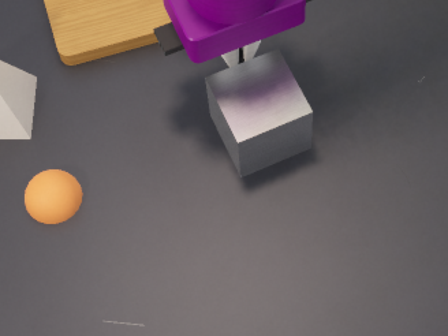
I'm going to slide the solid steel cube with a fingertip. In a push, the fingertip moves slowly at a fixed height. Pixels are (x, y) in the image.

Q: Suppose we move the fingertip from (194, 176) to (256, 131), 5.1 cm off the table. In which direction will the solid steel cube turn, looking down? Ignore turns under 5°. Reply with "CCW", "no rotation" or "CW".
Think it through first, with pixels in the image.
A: In the image, it goes mostly right.
The center of mass is at (259, 113). Projected to the push's height, it's at (258, 98).
The push's line passes below the center of mass.
Pushing right, below the center of mass, turns it counterclockwise.
Answer: CCW
